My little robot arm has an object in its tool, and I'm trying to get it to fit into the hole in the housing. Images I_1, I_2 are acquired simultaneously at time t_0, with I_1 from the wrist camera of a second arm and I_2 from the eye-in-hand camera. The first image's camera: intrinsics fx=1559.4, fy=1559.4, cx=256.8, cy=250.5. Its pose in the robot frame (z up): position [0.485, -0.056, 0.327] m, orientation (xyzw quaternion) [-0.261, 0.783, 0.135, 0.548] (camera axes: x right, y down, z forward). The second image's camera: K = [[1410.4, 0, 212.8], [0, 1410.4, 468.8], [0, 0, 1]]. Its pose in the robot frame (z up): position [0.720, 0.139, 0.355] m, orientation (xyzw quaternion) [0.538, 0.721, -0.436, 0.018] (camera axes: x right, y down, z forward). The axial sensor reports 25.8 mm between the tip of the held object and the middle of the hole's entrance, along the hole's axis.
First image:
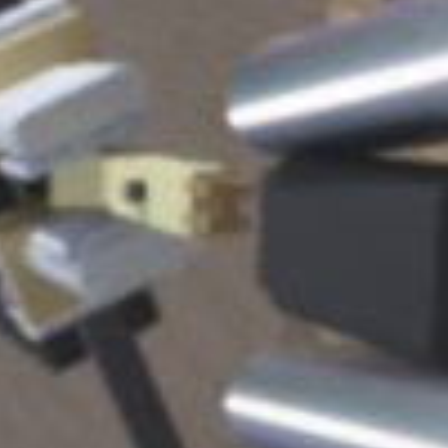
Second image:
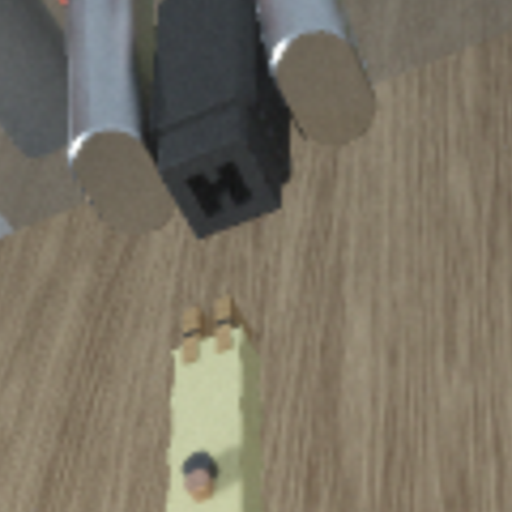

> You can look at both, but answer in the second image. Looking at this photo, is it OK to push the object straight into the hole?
Yes. It's lined up and straight, so guide it straight in.

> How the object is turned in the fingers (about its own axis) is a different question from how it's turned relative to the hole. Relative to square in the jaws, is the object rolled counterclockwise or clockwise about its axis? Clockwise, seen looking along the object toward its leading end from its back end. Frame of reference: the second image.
counterclockwise

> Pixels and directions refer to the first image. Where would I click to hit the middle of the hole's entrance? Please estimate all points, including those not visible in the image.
[315, 227]

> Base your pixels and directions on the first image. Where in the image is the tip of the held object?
[230, 208]

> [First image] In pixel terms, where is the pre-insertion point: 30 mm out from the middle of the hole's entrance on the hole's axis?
[219, 205]

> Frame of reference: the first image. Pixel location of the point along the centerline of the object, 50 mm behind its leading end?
[118, 181]

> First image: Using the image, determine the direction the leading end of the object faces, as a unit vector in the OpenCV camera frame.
[0.35, 0.10, -0.93]

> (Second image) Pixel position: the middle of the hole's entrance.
[220, 190]

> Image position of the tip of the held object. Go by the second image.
[218, 319]

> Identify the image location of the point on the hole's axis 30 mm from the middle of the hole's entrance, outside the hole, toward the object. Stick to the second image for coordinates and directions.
[218, 343]

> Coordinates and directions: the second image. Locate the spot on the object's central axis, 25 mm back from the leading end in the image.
[216, 475]

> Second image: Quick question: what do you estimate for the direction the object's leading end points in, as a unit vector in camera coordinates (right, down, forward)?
[0.01, -0.72, 0.69]

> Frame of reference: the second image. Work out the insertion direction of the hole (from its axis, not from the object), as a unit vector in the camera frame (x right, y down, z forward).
[0.01, -0.72, 0.69]

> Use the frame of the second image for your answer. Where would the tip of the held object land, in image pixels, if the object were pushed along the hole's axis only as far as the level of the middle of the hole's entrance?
[220, 190]

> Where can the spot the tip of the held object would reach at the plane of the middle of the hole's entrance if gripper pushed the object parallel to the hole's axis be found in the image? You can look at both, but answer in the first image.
[314, 227]
